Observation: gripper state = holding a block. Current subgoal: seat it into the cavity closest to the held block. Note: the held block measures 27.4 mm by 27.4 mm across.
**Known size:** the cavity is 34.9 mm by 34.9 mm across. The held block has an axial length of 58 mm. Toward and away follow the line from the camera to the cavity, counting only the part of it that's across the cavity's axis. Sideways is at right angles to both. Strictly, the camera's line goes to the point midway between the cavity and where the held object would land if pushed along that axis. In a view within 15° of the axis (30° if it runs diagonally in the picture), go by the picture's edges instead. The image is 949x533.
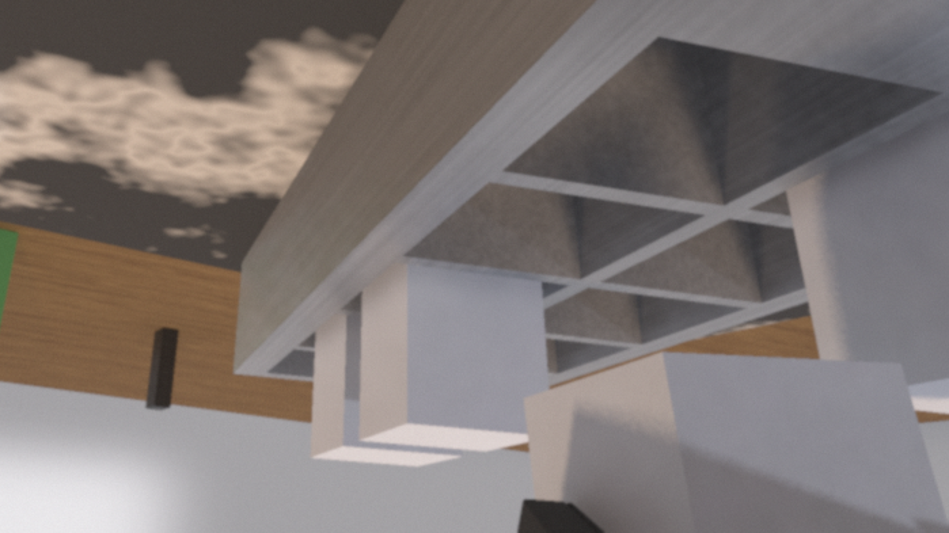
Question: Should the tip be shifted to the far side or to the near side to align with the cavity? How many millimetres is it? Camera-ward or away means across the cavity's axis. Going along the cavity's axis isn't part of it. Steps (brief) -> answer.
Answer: Tip at (694, 382), cavity at (697, 136)
Gap along the axis ≈ 29.4 mm
Pushed straight in, it lands at (661, 145)
Its miss has a component of 4.4 px to the far side
Scale that way ≈ 3.42 px/mm
Offset = 4.4 / 3.42 = 1.3 mm
So: Near side, 1.3 mm
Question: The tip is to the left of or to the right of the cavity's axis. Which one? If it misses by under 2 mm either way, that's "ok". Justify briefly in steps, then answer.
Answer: Tip at (694, 382), cavity at (697, 136)
Gap along the axis ≈ 29.4 mm
Pushed straight in, it lands at (661, 145)
Its miss has a component of 37.1 px left
Scale that way ≈ 8.82 px/mm
Offset = 37.1 / 8.82 = 4.2 mm
So: Left
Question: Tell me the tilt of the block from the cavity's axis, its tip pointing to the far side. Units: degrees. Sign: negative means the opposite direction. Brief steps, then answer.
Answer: If it were straight, the block would be seen about 79° from end-on
It's seen about 81° from end-on
Its tail end leans 81 - 79 = 2° to the far side, so its tip points to the near side
So: -2
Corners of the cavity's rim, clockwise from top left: (501, 171), (658, 36), (944, 92), (724, 205)
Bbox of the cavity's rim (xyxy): [501, 36, 944, 205]
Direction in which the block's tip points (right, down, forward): [-0.01, -0.91, 0.41]
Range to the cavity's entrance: 11.6 cm
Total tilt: 3°
